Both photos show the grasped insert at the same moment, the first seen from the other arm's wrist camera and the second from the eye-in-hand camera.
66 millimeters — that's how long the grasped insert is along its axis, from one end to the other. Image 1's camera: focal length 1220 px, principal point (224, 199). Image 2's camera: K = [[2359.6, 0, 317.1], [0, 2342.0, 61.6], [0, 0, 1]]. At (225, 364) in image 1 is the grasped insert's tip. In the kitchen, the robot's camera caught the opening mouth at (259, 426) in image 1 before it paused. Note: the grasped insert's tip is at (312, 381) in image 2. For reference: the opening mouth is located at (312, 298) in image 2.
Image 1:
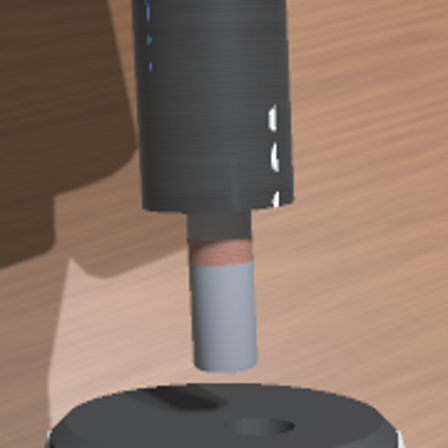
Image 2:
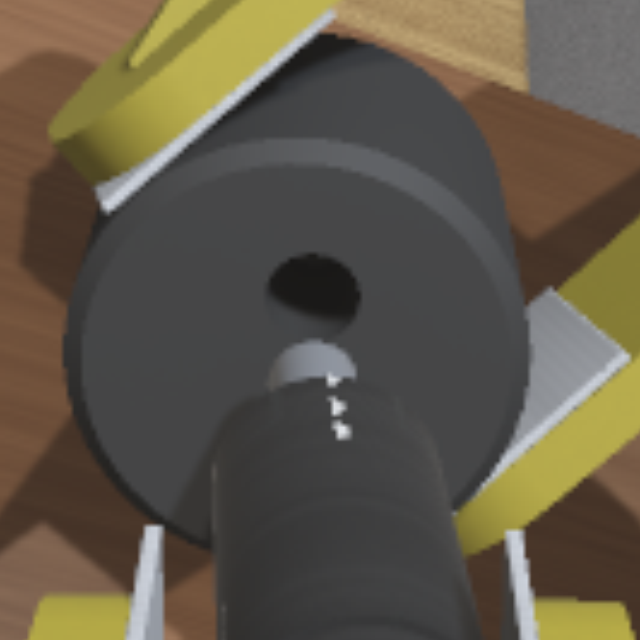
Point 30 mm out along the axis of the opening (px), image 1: (260, 97)
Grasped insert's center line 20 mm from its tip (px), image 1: (215, 151)
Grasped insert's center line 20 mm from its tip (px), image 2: (331, 517)
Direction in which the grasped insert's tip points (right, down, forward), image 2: [-0.06, -0.28, 0.96]
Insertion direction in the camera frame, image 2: [0.01, -0.27, 0.96]
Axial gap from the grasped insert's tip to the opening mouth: 5.2 mm
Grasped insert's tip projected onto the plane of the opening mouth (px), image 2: (313, 351)
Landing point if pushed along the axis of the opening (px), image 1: (225, 419)
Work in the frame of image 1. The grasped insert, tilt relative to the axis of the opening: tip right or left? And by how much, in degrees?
Right, 3°
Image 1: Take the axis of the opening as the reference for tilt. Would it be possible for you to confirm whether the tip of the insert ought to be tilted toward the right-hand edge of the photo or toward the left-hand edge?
It ought to be tilted toward the left-hand edge.
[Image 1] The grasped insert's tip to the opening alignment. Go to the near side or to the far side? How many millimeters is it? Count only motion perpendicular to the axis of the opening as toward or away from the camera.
Near side, 2.4 mm
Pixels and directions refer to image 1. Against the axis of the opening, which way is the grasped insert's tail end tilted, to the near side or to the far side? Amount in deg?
Near side, 3°
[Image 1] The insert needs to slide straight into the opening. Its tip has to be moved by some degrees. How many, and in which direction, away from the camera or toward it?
3 degrees, toward the camera.
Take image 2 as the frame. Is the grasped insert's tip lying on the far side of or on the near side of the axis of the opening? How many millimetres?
Far side, 4.0 mm
